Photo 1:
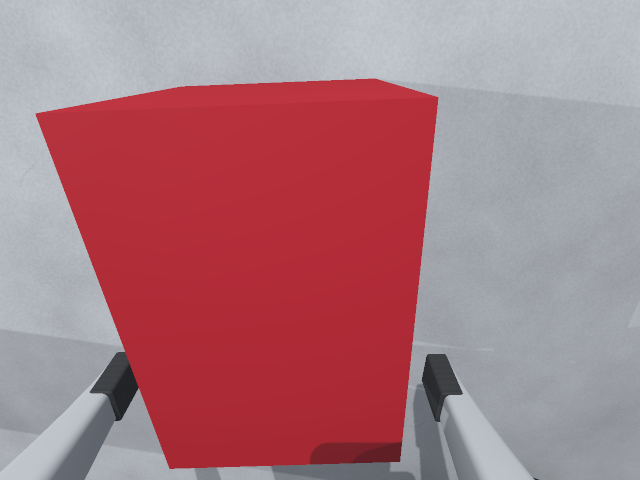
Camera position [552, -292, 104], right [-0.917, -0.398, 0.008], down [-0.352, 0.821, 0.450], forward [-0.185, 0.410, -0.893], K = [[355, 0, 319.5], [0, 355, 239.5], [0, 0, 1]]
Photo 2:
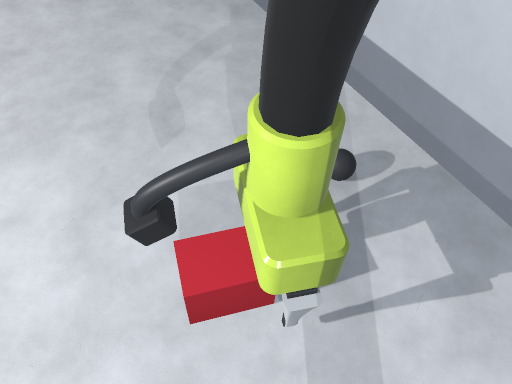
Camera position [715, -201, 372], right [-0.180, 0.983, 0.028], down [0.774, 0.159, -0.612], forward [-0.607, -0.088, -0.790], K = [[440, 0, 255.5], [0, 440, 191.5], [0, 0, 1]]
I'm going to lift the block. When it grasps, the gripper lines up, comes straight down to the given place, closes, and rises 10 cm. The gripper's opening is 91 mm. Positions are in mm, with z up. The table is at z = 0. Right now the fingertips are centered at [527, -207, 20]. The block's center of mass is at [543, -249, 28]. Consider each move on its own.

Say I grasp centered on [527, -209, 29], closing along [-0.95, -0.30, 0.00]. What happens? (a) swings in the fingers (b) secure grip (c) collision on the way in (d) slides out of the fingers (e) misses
d

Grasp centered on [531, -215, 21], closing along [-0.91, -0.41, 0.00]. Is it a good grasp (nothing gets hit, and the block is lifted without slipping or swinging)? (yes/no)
yes

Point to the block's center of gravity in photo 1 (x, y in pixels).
[280, 257]

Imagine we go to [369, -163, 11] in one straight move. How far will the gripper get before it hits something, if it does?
All the way

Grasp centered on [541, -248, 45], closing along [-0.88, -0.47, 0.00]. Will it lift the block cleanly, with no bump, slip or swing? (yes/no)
yes

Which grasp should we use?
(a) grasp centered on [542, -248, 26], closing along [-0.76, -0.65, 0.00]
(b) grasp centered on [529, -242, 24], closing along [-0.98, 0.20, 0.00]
(a)

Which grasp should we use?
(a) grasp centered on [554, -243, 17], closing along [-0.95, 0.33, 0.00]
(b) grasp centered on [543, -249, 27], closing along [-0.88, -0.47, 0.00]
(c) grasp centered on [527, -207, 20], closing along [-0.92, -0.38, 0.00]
(b)

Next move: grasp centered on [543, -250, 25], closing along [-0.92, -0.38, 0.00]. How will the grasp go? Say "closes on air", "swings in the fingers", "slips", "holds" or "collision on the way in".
holds

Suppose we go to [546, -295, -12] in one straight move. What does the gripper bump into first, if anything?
The table

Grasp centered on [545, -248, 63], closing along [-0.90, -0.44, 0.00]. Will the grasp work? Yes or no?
No

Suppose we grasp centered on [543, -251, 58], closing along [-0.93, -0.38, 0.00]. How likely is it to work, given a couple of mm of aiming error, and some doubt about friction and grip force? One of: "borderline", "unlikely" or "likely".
unlikely

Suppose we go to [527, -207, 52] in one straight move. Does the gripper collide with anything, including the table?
No.
